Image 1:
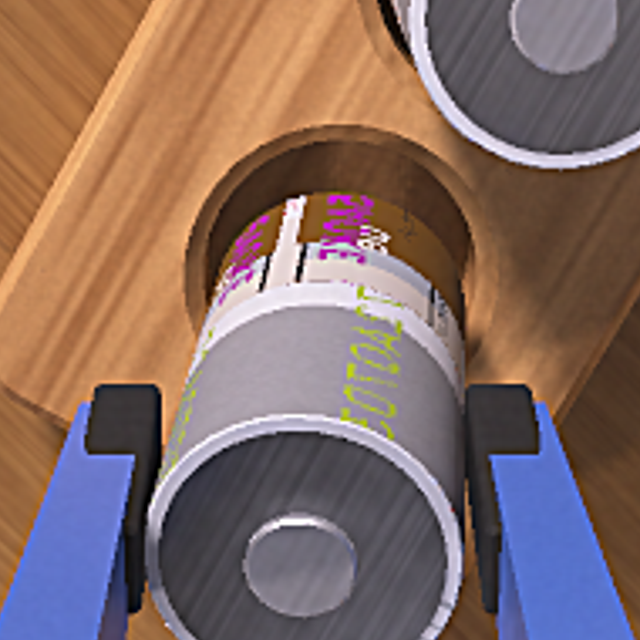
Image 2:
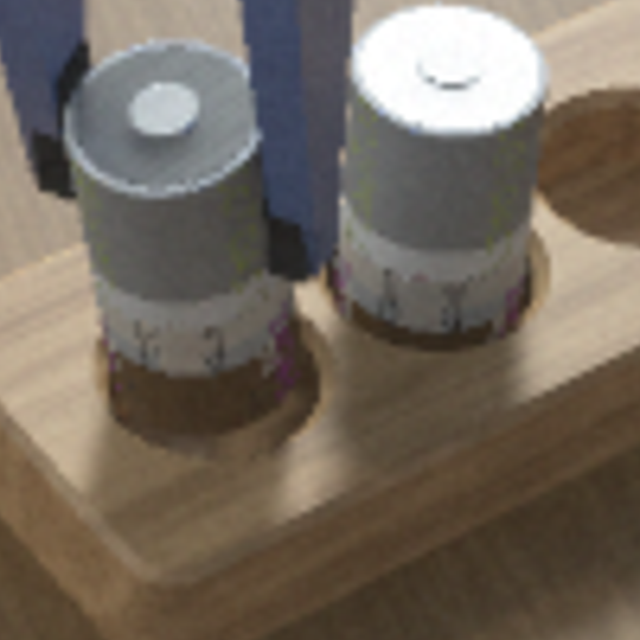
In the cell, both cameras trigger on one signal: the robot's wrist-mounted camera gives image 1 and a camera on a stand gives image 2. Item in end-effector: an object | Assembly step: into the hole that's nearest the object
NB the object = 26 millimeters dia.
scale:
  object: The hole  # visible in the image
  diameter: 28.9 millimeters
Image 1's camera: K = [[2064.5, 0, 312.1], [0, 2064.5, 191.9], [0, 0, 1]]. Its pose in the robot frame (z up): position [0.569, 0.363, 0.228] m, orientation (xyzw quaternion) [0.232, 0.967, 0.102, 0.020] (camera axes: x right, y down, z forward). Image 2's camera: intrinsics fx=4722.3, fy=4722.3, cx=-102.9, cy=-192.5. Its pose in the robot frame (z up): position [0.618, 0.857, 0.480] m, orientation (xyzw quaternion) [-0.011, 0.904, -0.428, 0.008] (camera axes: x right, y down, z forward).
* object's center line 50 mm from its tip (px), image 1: (301, 561)
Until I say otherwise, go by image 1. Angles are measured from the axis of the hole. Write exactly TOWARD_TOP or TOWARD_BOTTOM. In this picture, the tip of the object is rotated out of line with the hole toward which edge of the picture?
TOWARD_TOP
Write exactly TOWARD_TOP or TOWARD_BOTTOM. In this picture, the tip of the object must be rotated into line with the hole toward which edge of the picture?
TOWARD_BOTTOM
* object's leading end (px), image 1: (339, 309)
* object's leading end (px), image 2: (206, 360)
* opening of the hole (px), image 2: (214, 369)
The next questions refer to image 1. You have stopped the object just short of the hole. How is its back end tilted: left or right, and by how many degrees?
Left, 5°
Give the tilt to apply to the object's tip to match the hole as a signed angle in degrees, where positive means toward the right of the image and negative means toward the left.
-5°
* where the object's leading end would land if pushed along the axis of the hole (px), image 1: (338, 299)
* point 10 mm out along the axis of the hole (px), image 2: (216, 317)
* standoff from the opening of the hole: 4 mm
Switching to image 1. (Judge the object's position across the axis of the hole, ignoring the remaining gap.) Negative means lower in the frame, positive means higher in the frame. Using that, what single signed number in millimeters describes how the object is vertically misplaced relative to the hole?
-2 mm
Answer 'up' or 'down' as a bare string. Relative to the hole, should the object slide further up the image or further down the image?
up
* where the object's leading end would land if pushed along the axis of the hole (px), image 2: (205, 379)
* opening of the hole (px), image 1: (340, 279)
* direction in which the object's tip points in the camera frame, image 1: [0.07, -0.35, 0.93]
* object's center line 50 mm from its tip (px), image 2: (165, 115)
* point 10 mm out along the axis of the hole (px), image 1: (342, 303)
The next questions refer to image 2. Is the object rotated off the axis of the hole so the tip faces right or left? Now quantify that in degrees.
right, 8°
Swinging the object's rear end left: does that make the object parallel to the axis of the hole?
no
